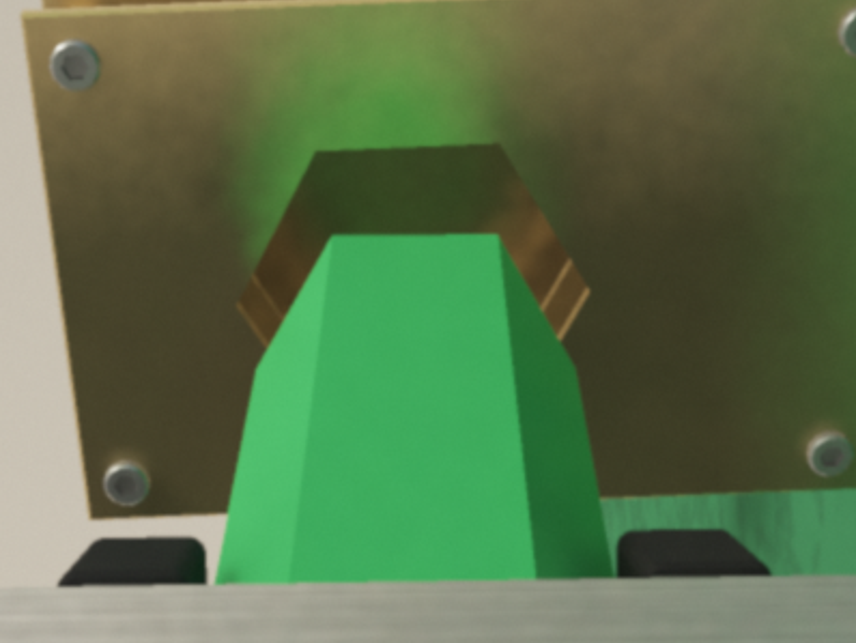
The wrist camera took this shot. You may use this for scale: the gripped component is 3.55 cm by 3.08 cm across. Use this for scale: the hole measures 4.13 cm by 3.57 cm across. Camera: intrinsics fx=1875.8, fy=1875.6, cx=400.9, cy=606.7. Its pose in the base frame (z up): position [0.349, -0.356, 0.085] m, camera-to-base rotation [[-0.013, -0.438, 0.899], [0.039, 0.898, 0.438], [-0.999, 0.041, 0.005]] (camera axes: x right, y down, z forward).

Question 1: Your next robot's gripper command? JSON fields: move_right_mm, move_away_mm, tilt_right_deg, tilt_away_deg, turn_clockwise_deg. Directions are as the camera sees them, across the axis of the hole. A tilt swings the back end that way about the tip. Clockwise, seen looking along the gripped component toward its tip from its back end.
{"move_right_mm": 0.2, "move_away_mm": -3.4, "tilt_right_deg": 1, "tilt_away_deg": 0, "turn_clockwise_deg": -2}

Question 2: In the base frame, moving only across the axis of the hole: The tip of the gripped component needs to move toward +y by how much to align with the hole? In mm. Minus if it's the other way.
-3

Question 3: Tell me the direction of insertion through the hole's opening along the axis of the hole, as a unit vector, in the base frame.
[1.00, -0.06, 0.00]

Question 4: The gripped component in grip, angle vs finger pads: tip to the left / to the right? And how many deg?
right, 1.4°

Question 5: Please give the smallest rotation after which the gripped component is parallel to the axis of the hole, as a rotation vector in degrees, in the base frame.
[0, -1, 0]

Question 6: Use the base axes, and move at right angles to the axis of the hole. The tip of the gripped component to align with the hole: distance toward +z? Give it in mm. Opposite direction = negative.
0

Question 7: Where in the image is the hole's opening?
(413, 298)

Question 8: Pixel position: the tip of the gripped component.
(415, 368)

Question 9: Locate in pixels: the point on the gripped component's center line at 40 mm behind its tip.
(414, 533)

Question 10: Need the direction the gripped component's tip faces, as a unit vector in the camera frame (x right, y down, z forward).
[0.01, -0.49, 0.87]

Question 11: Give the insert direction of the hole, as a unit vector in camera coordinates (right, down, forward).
[-0.02, -0.49, 0.87]

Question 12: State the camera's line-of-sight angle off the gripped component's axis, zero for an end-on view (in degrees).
22.4°

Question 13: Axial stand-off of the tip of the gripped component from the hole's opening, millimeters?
13 mm

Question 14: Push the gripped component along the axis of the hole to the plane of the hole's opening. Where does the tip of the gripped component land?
(413, 326)
